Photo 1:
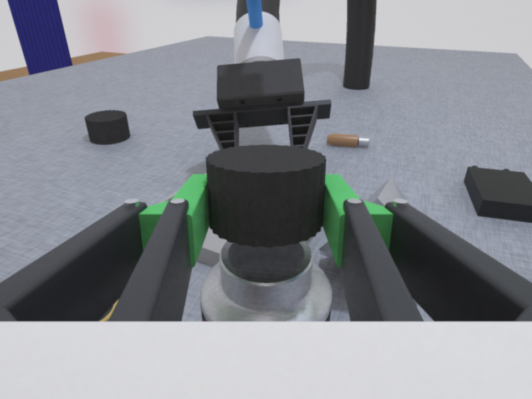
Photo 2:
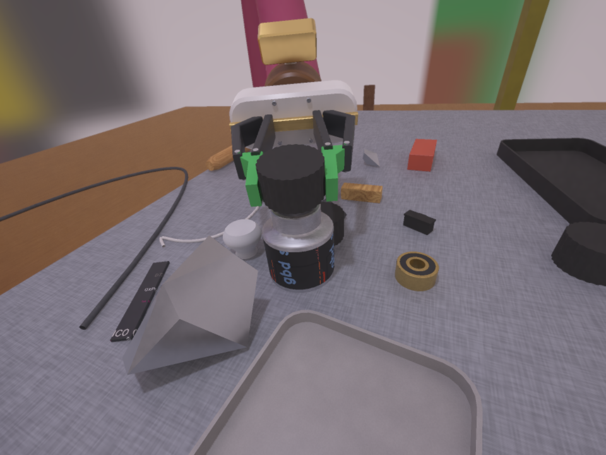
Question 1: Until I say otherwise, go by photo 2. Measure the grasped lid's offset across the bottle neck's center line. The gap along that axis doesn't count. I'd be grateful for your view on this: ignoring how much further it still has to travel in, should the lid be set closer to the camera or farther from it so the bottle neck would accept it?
farther

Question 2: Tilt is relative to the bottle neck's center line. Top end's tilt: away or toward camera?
toward
